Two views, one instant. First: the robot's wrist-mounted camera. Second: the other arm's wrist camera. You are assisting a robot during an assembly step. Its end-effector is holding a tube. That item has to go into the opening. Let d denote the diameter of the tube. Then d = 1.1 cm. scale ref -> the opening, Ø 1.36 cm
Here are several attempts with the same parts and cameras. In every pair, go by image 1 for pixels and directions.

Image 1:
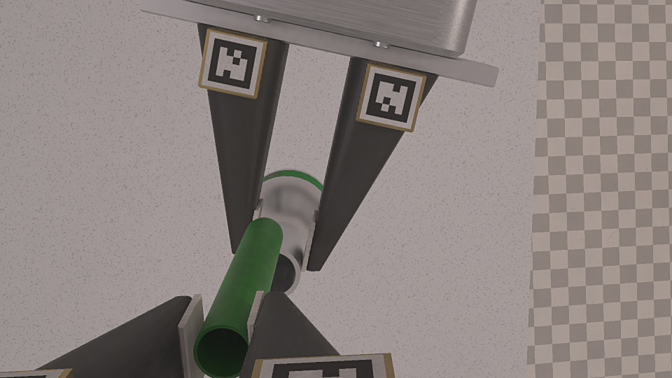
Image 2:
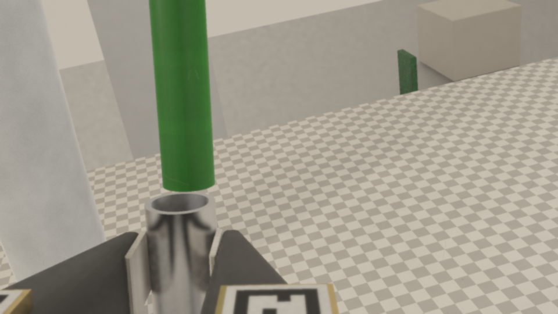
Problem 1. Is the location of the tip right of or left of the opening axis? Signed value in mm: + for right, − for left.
-5.8
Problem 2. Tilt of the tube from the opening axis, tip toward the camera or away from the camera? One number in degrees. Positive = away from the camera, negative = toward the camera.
0
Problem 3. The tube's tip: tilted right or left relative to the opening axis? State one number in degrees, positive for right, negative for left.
0
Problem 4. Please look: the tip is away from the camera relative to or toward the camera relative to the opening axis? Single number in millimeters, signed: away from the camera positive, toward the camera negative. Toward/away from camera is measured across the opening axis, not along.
-13.3
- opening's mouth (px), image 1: (273, 273)

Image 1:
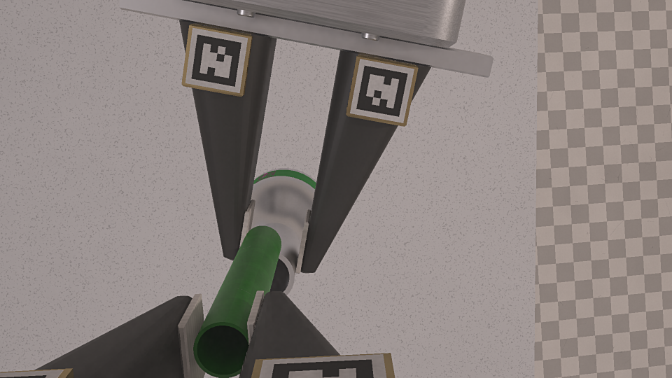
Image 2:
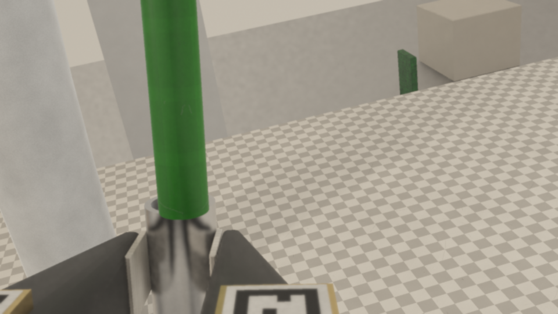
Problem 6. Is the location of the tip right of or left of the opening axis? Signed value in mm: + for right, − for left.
-3.9
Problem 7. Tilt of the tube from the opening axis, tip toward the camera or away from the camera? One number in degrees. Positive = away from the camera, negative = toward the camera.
2
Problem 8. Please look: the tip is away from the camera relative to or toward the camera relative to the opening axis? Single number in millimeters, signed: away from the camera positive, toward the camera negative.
-9.8
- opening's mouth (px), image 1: (266, 276)

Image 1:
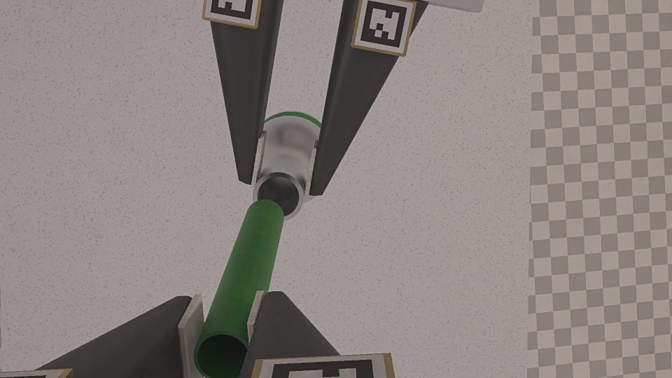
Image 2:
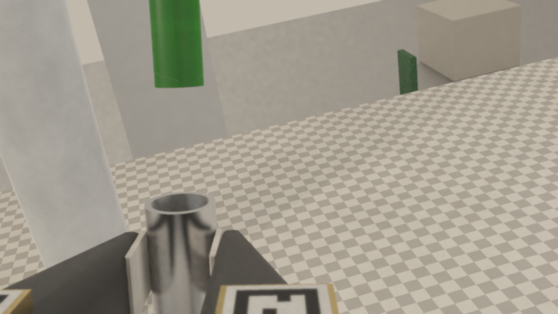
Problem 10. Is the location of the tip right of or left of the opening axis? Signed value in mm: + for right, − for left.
-1.6
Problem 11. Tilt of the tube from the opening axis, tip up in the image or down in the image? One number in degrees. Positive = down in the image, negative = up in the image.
-3
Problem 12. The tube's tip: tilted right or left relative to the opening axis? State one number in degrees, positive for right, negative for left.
0
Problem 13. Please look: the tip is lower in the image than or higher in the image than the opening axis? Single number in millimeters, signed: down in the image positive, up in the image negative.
-0.9
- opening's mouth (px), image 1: (278, 197)
